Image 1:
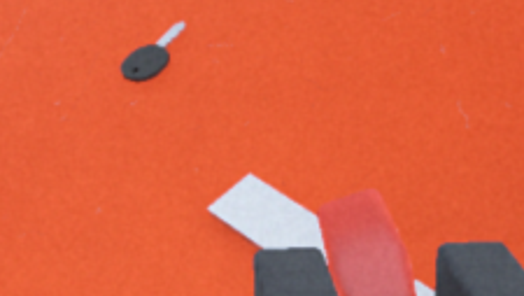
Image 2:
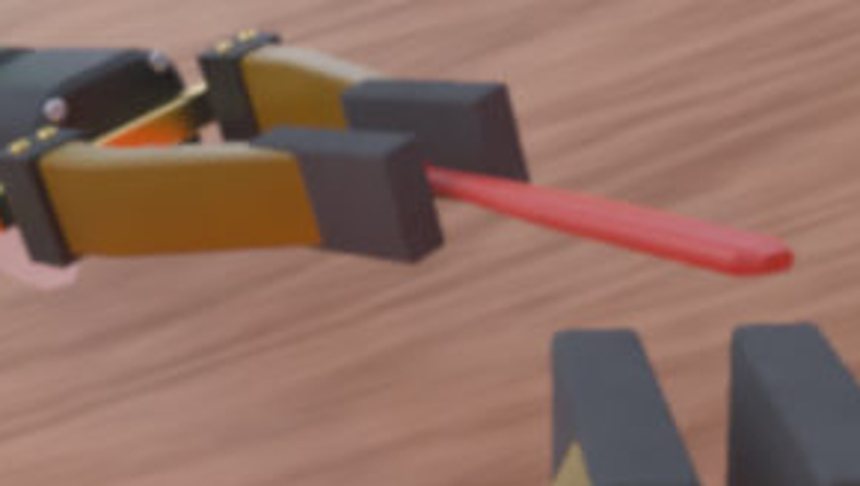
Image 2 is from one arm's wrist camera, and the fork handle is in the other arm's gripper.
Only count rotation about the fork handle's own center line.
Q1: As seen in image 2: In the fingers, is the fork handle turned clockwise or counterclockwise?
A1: Clockwise
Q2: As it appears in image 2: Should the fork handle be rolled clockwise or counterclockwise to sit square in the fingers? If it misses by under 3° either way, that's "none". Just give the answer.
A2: Counterclockwise
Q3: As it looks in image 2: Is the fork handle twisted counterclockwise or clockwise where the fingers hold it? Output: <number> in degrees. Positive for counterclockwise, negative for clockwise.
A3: -19
